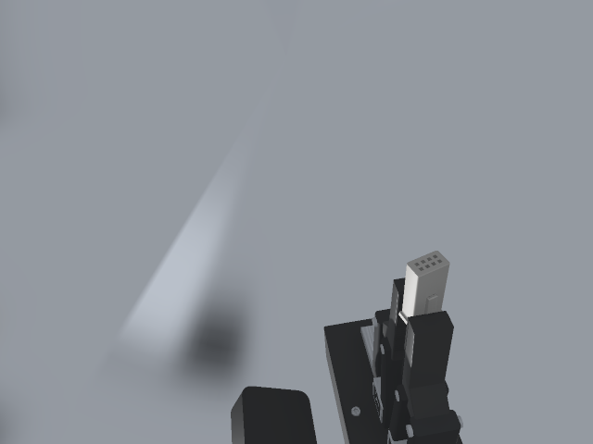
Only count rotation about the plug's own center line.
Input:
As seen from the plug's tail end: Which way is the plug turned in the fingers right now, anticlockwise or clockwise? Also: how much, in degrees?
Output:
clockwise, 16.5 degrees
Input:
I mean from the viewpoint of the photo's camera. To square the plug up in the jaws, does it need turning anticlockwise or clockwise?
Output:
clockwise
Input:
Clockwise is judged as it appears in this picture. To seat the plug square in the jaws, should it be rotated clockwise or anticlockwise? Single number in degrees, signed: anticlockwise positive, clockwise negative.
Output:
-16.5
